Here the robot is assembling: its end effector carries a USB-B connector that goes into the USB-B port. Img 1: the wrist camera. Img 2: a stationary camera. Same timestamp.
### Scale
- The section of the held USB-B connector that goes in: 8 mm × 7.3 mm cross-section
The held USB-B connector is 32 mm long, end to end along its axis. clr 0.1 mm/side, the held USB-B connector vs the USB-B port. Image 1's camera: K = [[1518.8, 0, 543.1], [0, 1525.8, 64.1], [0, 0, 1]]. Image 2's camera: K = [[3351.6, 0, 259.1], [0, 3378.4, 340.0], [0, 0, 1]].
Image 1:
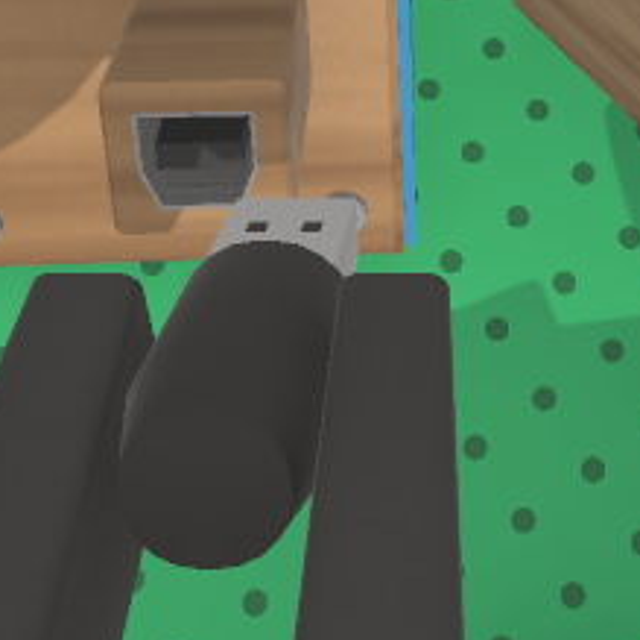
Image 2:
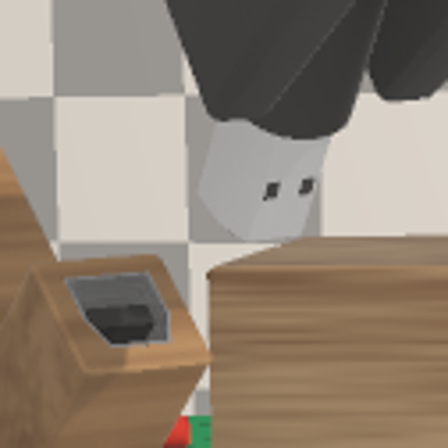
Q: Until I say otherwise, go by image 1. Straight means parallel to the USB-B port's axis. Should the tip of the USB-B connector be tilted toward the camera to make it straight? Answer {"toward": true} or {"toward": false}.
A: {"toward": true}
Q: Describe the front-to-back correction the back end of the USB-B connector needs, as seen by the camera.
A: Leaning away from the camera
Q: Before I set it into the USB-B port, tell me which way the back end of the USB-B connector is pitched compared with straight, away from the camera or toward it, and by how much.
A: Toward the camera by 10°
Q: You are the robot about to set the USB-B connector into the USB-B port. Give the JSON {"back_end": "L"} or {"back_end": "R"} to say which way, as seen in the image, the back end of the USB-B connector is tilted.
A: {"back_end": "L"}
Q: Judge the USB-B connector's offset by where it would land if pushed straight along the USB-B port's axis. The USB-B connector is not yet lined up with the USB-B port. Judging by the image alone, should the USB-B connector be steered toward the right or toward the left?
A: Toward the left
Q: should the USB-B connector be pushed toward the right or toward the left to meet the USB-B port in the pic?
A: toward the left
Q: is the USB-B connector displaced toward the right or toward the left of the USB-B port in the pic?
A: toward the right
